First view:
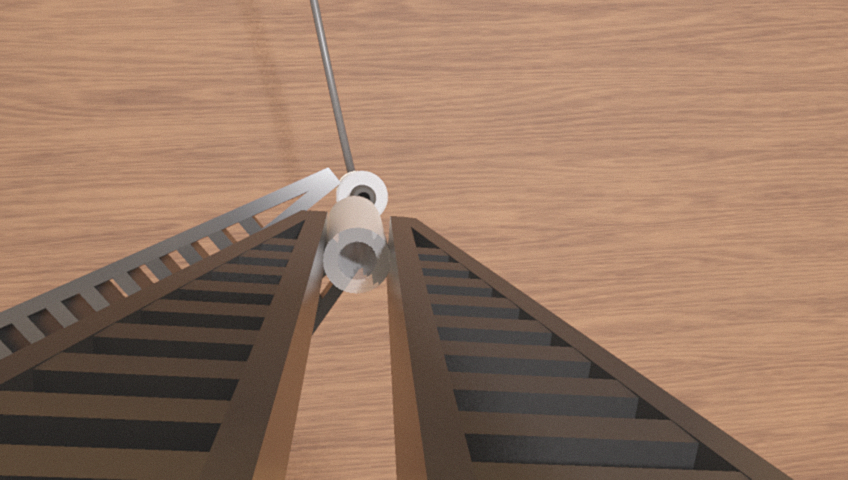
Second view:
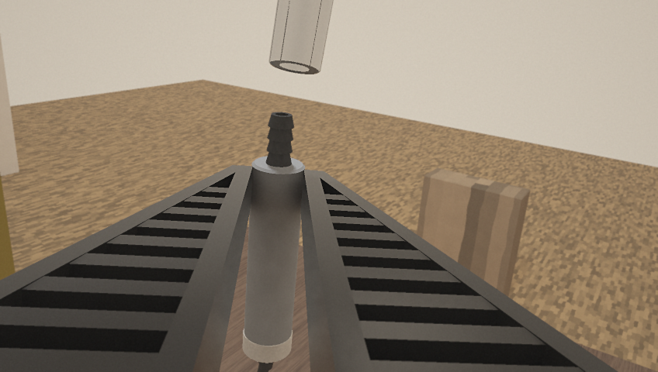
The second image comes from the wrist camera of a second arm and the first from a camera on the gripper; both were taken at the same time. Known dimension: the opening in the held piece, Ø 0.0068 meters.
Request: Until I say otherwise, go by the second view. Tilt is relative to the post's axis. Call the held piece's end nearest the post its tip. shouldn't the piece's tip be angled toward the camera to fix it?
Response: yes
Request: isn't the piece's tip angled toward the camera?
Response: no
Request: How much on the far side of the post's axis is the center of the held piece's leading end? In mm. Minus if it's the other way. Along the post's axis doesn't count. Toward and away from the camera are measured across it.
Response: -5.0
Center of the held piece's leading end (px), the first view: [354, 222]
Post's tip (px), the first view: [363, 198]
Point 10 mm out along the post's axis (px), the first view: [365, 199]
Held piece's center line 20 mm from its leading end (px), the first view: [355, 241]
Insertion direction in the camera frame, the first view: [-0.12, -0.09, 0.99]
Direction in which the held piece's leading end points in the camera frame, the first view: [-0.11, -0.21, 0.97]
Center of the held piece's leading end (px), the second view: [294, 67]
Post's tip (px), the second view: [281, 114]
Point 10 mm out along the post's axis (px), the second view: [284, 72]
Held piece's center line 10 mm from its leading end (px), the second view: [302, 21]
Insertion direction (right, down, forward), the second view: [-0.09, 0.94, 0.34]
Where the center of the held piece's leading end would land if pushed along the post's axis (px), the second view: [290, 119]
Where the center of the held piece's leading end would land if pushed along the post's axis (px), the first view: [353, 218]
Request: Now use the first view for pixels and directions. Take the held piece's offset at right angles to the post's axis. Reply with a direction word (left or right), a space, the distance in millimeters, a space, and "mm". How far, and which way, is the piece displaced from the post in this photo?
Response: left 2.5 mm
